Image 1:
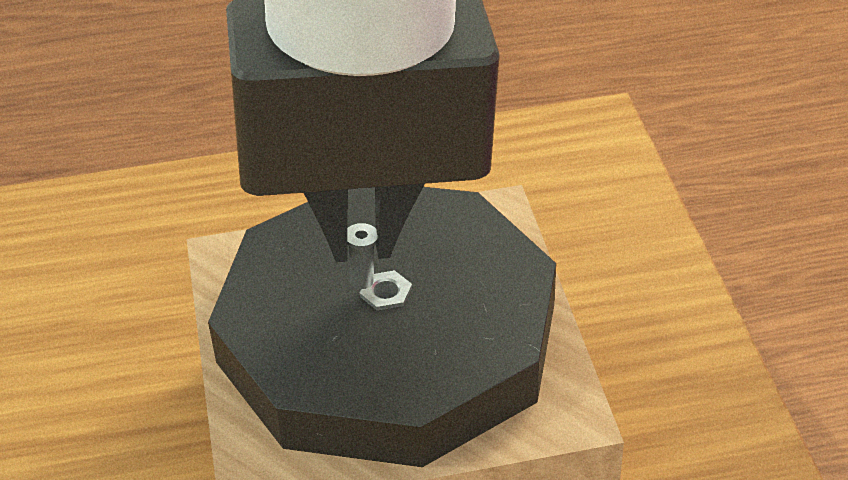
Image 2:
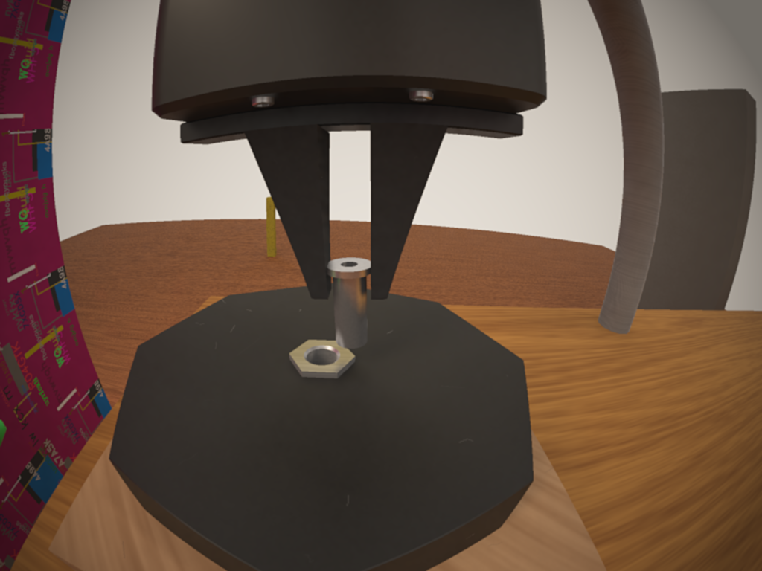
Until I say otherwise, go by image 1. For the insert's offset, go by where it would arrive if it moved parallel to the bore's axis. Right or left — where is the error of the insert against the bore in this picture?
Left
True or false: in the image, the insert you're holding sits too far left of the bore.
True
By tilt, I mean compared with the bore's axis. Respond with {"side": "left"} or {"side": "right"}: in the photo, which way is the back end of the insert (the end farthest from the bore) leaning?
{"side": "right"}
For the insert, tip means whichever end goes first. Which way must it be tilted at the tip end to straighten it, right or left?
right
